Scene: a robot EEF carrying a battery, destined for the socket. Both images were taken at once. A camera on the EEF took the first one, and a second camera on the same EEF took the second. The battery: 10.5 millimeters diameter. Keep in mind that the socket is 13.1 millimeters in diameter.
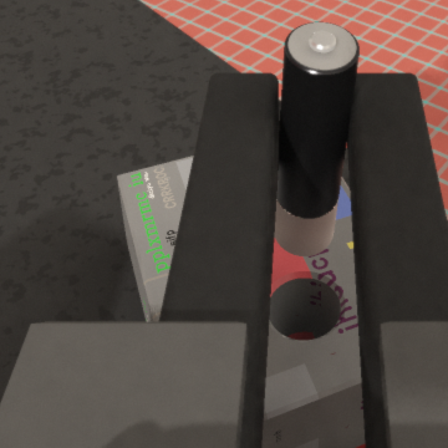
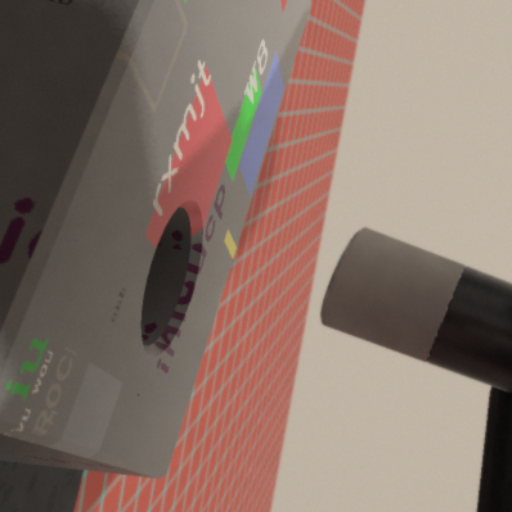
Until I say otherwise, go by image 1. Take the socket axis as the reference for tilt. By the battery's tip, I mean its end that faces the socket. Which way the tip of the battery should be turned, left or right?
It should be turned to the right.
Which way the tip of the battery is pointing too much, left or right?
It points too much to the left.
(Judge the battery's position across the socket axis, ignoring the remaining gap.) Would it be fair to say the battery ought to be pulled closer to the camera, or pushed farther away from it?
pulled
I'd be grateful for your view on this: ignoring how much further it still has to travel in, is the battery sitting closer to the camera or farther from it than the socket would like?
farther
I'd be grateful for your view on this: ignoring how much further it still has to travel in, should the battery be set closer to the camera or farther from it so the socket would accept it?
closer
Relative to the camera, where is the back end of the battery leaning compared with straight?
Toward the camera
